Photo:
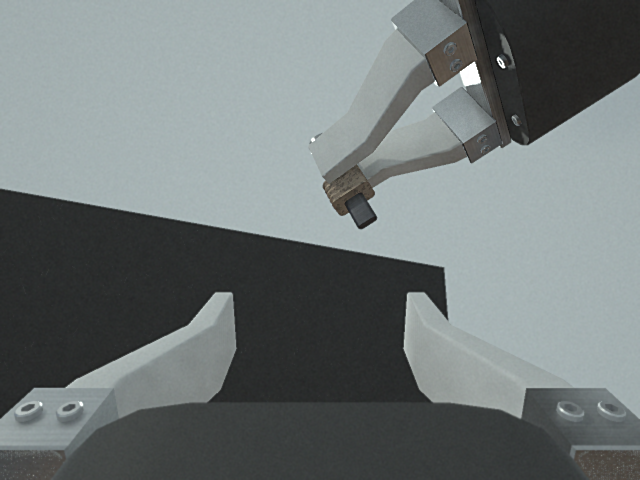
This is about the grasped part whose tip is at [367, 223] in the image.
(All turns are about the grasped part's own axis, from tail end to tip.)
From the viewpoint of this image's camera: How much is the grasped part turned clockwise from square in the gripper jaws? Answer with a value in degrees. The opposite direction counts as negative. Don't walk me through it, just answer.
5
